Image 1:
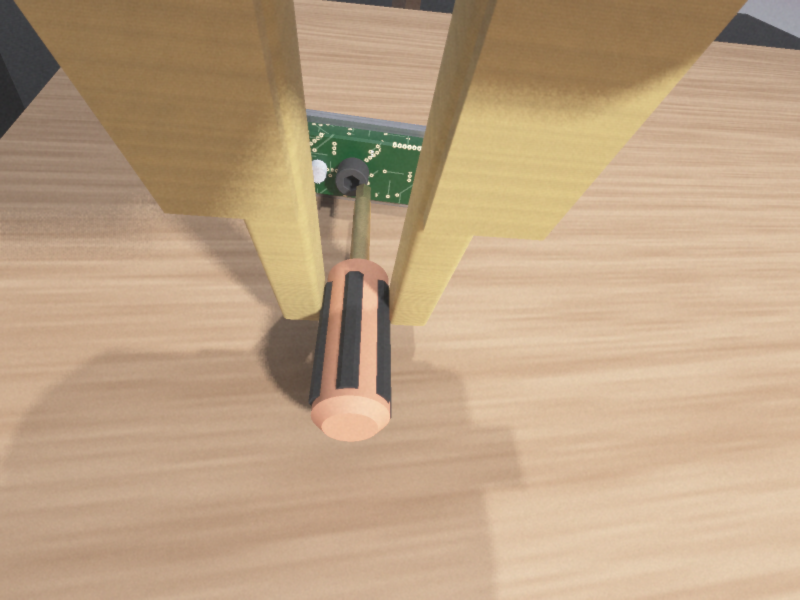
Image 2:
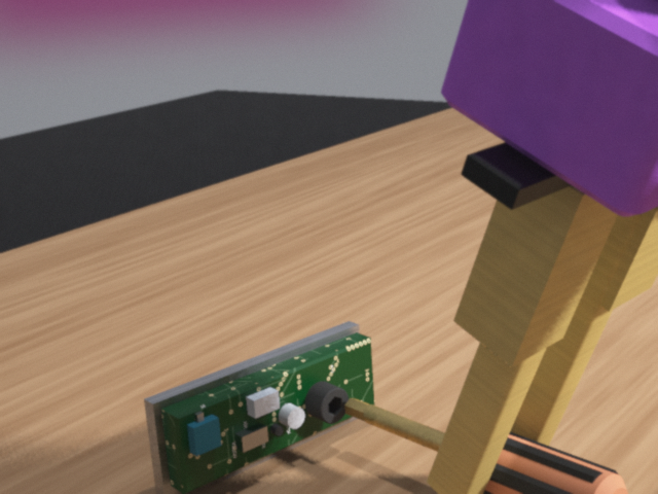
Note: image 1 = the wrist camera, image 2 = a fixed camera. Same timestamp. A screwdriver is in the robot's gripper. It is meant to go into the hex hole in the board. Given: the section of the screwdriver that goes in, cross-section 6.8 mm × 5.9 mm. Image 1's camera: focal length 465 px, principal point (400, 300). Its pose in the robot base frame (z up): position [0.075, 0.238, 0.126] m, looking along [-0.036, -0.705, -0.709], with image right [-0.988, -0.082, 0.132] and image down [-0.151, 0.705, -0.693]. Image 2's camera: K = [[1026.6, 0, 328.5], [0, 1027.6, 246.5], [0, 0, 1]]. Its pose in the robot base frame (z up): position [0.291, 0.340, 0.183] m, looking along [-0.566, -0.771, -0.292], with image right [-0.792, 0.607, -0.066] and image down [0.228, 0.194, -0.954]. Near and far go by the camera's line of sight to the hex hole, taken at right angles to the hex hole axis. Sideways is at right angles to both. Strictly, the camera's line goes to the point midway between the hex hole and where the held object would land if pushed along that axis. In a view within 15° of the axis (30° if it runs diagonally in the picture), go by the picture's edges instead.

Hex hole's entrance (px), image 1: (351, 183)
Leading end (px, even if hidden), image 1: (363, 190)
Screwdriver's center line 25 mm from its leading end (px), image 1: (361, 226)
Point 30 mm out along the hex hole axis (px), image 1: (343, 227)
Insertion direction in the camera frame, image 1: [0.03, -0.71, 0.70]
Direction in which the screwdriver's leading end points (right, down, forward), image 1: [-0.02, -0.72, 0.70]
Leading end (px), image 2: (350, 406)
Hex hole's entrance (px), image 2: (335, 406)
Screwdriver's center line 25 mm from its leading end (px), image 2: (401, 426)
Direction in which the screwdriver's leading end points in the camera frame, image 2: [-0.69, -0.17, 0.71]
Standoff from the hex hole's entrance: 2 mm
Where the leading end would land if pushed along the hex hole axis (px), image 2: (346, 404)
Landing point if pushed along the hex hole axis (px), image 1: (363, 187)
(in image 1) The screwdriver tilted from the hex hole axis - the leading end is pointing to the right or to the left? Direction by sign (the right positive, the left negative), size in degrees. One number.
-3
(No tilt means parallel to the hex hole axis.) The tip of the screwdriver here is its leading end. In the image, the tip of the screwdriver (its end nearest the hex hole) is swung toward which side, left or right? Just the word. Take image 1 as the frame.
left
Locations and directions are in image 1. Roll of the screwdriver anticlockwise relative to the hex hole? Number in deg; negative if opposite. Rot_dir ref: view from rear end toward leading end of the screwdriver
1
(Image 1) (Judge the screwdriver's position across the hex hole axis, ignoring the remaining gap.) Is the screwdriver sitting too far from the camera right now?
Yes
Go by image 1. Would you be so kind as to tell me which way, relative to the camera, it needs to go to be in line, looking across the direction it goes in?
Toward the camera
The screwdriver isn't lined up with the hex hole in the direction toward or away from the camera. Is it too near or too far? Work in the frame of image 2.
Too far
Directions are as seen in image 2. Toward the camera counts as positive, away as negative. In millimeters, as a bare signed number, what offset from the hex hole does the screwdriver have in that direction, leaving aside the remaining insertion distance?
-5
